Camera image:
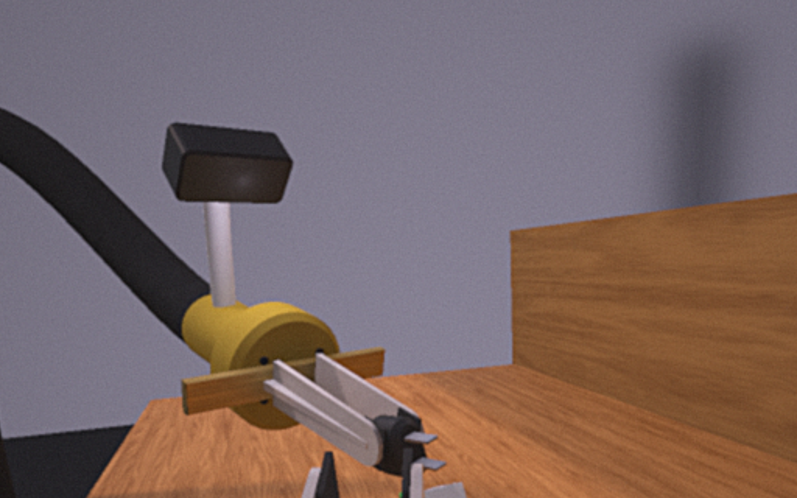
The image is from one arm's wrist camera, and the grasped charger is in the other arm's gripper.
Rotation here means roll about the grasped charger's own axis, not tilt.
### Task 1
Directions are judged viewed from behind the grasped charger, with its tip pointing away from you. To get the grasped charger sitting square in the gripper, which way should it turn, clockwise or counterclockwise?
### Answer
counterclockwise

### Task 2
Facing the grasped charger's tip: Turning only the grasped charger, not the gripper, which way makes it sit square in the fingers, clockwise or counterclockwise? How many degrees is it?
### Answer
12° clockwise
